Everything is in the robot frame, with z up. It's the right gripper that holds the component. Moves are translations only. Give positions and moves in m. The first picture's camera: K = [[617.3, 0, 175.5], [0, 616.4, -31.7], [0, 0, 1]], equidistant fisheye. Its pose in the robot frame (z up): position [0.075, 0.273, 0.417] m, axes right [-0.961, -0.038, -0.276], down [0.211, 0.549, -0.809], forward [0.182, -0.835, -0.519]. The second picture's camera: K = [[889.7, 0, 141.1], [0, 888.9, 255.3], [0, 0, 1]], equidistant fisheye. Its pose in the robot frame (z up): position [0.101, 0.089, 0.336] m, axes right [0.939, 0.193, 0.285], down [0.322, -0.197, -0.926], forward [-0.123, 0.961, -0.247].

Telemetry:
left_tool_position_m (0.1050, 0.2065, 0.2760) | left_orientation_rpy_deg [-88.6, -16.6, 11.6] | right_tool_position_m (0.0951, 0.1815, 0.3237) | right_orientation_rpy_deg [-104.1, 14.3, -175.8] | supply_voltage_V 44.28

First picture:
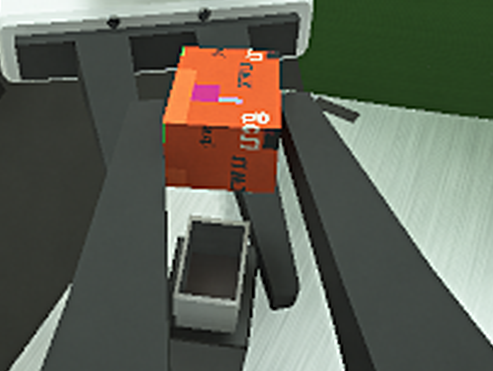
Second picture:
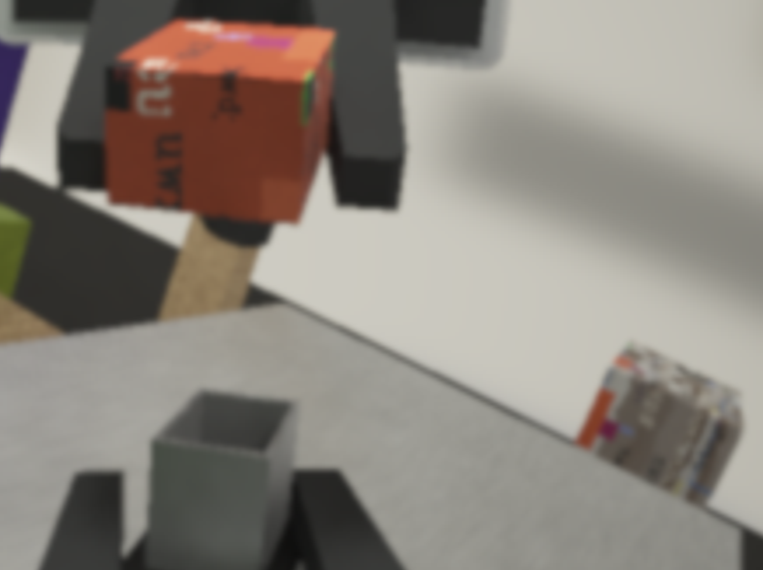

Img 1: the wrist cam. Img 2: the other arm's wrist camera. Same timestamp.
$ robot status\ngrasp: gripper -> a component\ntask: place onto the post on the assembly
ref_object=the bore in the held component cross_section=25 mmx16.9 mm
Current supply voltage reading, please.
44.28 V
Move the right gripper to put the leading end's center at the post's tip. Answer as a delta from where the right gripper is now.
(0.0101, 0.0073, -0.0319)
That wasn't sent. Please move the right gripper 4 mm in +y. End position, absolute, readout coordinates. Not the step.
(0.0951, 0.1855, 0.3237)
